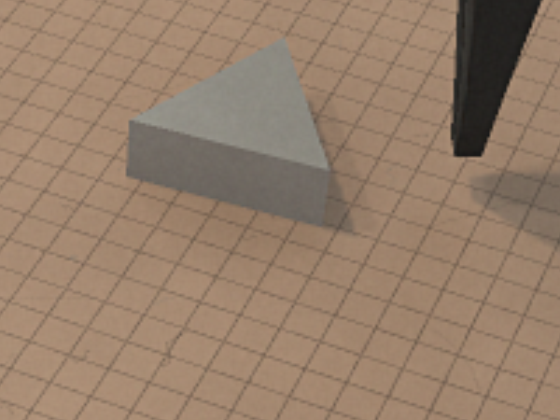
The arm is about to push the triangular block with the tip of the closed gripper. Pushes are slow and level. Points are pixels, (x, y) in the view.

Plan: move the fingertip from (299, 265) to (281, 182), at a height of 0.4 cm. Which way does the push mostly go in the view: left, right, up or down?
up

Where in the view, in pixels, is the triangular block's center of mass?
(245, 136)

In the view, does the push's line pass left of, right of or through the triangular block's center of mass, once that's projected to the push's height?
Right of it

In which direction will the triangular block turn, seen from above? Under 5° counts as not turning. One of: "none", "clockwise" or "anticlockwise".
anticlockwise
